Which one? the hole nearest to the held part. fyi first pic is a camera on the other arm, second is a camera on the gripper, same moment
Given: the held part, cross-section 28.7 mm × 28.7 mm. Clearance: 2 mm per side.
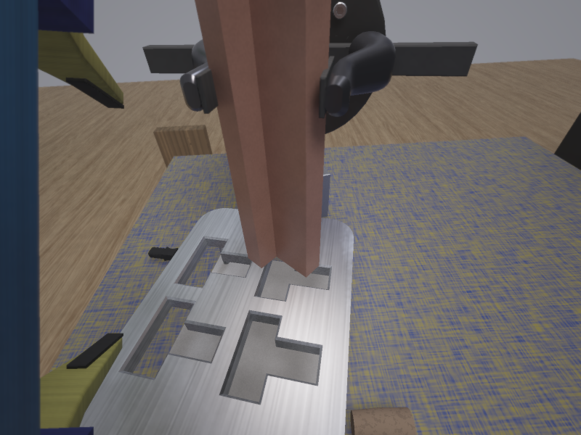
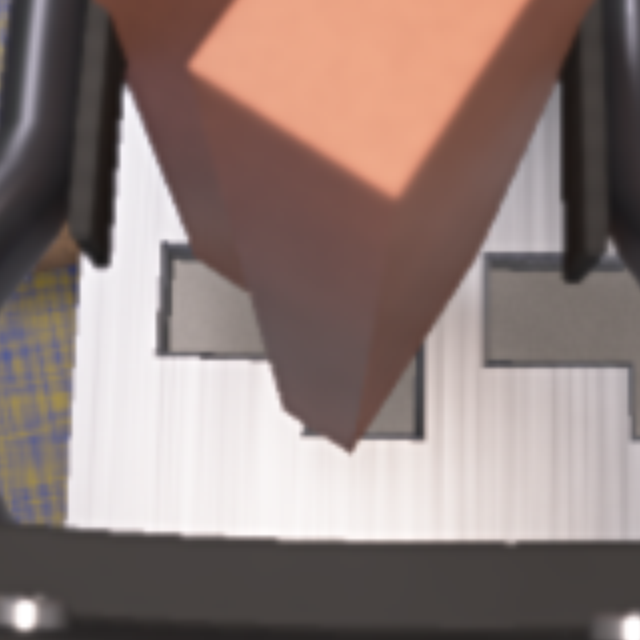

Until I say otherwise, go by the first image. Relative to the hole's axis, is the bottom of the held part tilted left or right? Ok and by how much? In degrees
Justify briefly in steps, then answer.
Bottom at x=289, y=255
50 mm back along its center line: x=284, y=164
If it were straight, that would be at x=284, y=164
The difference has a component of 0.0 px right
At about 2.72 px/mm, that's 0.0 / 2.72 = 0.0 mm
Its tail end leans asin(0.0 / 50) = 0° that way
Final answer: 0°
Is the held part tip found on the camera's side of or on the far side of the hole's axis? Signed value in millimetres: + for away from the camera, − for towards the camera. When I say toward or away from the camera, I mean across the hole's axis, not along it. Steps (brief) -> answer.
Bottom at x=289, y=255, hole at x=296, y=272
Gap along the axis ≈ 11.5 mm
Pushed straight in, it lands at x=290, y=270
Its miss has a component of 2.0 px away from the camera
Scale that way ≈ 1.56 px/mm
Offset = 2.0 / 1.56 = 1.3 mm
Final answer: 1.3
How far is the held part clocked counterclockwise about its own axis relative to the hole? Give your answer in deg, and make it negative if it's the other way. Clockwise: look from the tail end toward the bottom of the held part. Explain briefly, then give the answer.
Across its bottom, its midline runs from x=268, y=273 to x=309, y=239
Matched to the hole, that would run from x=283, y=279 to x=295, y=235
So it's rolled about 31° clockwise
Final answer: -31
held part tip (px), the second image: x=314, y=291
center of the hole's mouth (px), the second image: x=291, y=303
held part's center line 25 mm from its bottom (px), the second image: x=312, y=246
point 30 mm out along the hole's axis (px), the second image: x=285, y=253
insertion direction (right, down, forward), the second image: [-0.07, 0.35, 0.93]
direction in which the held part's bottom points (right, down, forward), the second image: [-0.07, 0.35, 0.93]
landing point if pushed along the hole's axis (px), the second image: x=315, y=308
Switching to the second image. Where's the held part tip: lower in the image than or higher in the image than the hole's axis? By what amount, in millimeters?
lower, 0.6 mm
